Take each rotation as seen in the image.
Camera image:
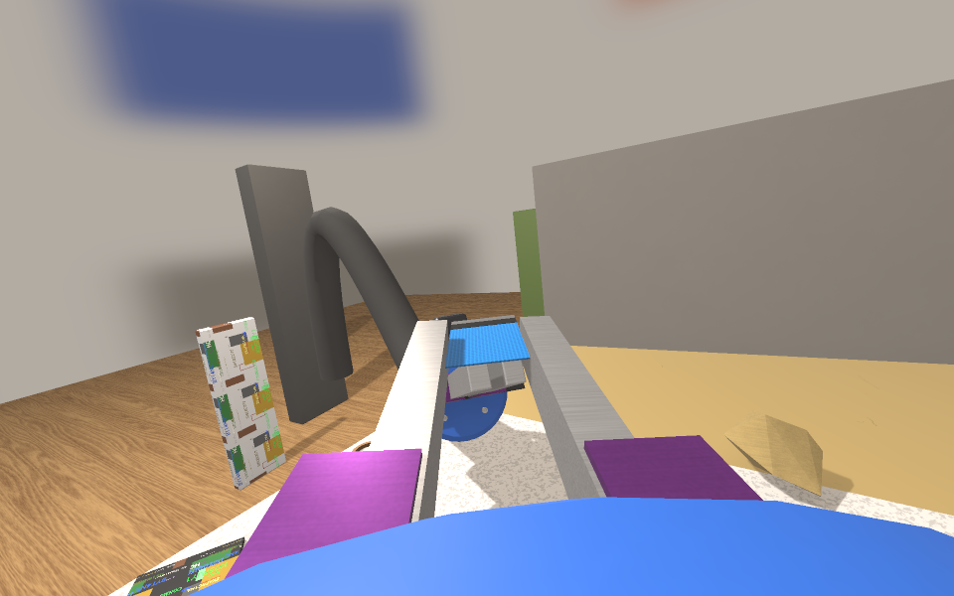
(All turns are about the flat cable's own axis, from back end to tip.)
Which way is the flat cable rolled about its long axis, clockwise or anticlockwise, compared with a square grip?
anticlockwise
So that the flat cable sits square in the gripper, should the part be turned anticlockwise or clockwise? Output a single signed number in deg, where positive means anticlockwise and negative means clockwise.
-5
